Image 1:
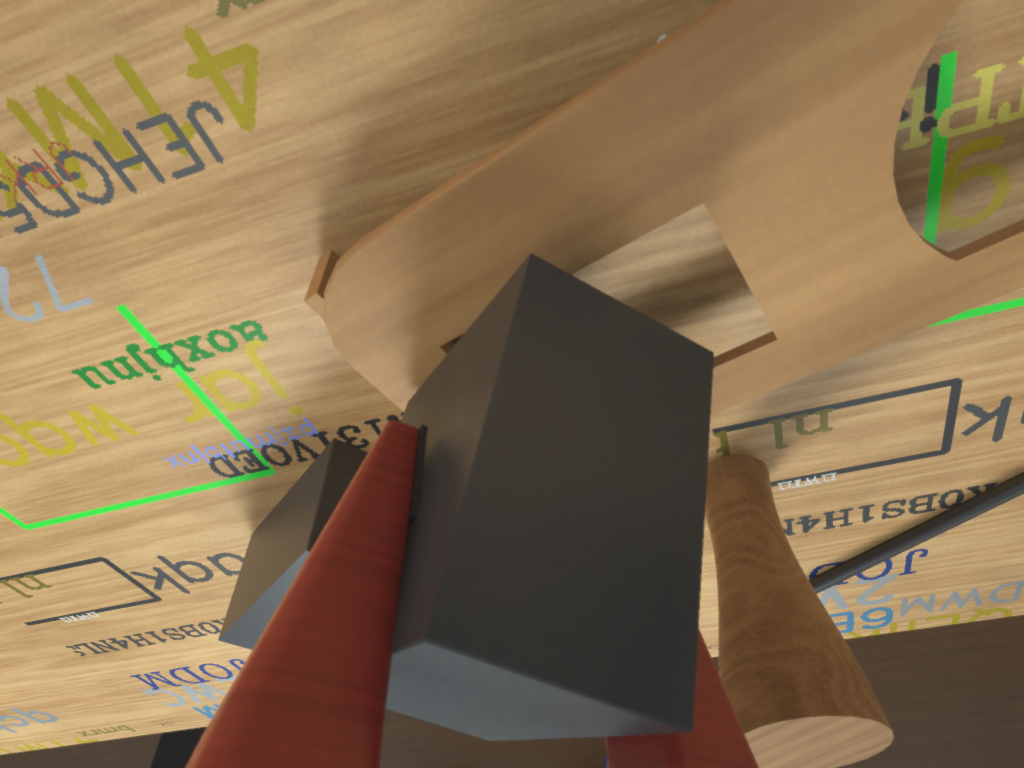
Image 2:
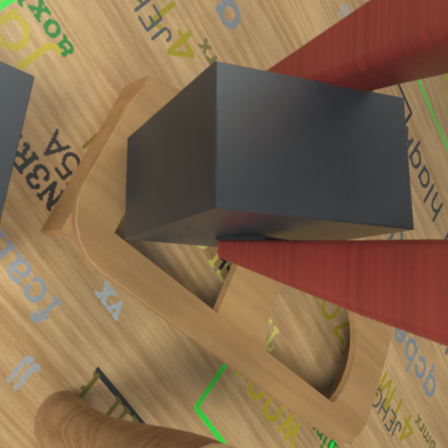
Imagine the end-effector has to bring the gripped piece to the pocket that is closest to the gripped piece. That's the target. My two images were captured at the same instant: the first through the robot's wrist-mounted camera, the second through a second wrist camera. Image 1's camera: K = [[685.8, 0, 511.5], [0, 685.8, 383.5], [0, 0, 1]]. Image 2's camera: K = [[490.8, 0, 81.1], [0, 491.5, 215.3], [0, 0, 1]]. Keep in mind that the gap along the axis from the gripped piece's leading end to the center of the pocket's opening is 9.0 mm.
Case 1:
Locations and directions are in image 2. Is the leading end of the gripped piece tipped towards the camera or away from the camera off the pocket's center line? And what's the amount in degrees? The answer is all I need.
Away, 14.5 degrees

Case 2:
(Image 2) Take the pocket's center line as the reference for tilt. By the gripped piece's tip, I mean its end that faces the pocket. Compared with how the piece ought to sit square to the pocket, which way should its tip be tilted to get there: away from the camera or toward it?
Toward it

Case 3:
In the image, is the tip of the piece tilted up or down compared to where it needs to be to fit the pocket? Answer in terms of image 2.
down

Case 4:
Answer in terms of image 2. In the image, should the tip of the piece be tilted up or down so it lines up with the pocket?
up

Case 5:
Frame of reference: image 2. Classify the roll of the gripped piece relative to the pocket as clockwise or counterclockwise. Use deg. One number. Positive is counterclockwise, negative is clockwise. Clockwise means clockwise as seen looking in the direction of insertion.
26.9

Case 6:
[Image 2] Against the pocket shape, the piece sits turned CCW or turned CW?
CCW

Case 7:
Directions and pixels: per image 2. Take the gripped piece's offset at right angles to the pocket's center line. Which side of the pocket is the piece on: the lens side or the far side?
the lens side
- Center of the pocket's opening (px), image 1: (607, 343)
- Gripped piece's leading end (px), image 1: (541, 379)
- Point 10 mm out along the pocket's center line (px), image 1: (614, 384)
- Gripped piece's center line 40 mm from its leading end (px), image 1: (482, 635)
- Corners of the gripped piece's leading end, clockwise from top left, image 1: (531, 251), (714, 351), (548, 463), (408, 400)
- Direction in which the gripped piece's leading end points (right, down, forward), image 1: [0.21, -0.80, 0.56]
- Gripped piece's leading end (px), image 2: (199, 196)
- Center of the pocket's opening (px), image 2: (188, 233)
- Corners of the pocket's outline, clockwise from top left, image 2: (158, 147), (250, 233), (217, 313), (114, 232)
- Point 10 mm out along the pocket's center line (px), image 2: (212, 232)
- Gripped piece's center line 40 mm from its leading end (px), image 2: (291, 158)
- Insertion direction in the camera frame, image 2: [-0.51, 0.04, 0.86]
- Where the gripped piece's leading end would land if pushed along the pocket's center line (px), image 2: (178, 198)
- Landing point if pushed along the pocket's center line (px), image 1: (539, 341)

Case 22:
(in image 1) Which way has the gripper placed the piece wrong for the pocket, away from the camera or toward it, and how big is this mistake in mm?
Toward the camera, 1.9 mm.

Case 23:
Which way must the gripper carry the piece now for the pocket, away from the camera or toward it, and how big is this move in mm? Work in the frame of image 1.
Away from the camera, 1.9 mm.
